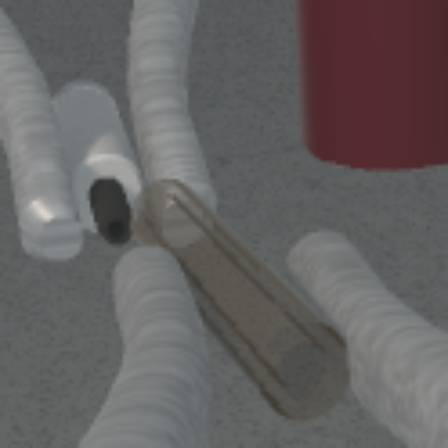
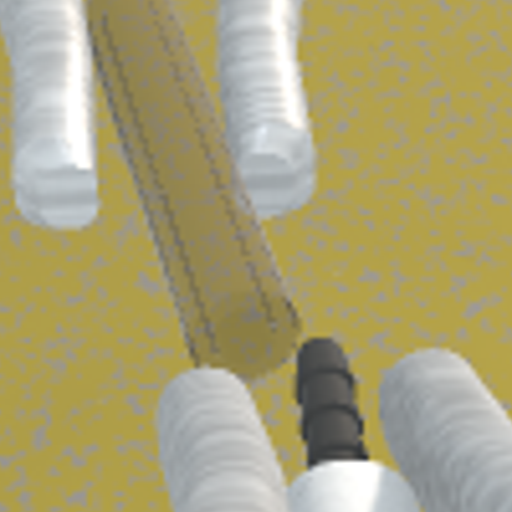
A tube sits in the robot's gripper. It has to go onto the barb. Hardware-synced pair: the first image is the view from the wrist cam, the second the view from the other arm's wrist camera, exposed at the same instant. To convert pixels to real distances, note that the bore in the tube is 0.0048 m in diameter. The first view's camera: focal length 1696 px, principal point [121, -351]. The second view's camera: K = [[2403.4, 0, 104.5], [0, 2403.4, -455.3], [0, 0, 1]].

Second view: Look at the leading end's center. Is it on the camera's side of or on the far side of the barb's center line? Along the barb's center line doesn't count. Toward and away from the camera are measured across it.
Camera's side
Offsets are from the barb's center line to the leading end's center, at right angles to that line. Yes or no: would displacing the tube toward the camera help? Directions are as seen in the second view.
No
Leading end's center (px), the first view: [164, 215]
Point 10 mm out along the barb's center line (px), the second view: [305, 267]
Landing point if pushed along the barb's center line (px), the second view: [245, 345]
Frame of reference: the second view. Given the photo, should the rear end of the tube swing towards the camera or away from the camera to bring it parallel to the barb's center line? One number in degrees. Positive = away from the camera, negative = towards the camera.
-1
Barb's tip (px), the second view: [320, 356]
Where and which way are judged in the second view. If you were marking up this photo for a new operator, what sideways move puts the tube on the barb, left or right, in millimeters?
Right, 5.2 mm
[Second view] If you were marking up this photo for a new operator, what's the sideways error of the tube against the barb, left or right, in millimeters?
Left, 5.2 mm
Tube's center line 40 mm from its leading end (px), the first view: [282, 345]
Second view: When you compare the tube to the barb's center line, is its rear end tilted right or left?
Left
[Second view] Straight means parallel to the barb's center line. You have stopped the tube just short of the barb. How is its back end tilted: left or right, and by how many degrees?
Left, 9°
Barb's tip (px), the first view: [117, 229]
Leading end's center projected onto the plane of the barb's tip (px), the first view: [164, 213]
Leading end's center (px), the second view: [244, 337]
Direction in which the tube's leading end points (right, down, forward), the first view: [-0.23, 0.04, 0.97]
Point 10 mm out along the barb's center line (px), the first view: [124, 256]
